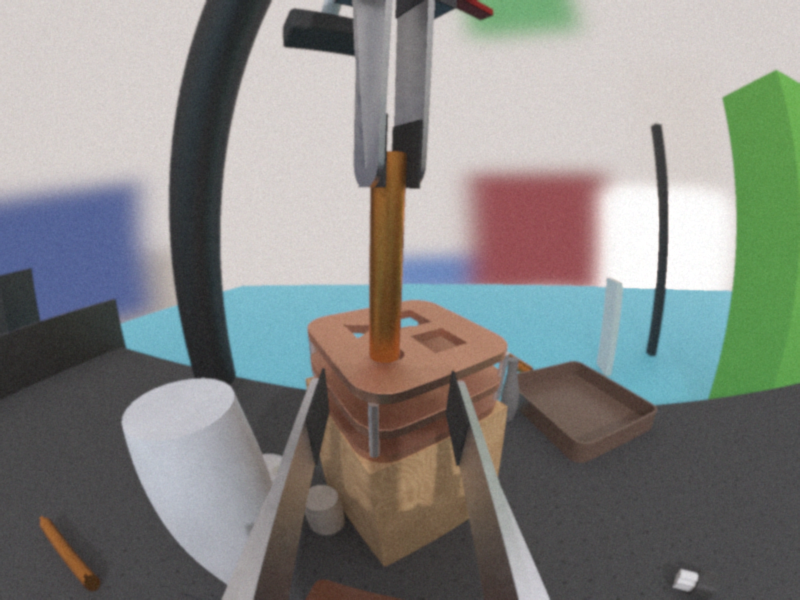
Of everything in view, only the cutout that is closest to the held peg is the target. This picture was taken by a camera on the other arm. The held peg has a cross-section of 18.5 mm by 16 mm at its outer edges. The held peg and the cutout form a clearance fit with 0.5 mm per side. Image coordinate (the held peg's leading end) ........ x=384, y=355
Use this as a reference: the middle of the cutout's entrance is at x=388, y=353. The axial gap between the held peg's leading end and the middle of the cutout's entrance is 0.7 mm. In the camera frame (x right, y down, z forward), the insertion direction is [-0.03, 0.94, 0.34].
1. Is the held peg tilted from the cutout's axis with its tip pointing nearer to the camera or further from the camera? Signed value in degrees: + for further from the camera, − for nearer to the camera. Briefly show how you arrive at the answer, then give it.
If it were straight, the held peg would be seen about 60° from end-on
It's seen about 60° from end-on
Its tail end leans 60 - 60 = 0°
Final answer: 0
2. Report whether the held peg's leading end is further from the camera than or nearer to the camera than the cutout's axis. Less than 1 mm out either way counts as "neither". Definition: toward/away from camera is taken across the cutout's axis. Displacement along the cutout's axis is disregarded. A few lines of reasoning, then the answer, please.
Tip at x=384, y=355, cutout at x=388, y=353
Gap along the axis ≈ 0.7 mm
Pushed straight in, it lands at x=384, y=356
Its miss has a component of 2.6 px nearer to the camera
Scale that way ≈ 0.93 px/mm
Offset = 2.6 / 0.93 = 2.8 mm
Final answer: nearer
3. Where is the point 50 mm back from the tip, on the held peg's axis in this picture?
x=386, y=261
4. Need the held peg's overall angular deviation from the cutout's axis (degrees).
0°
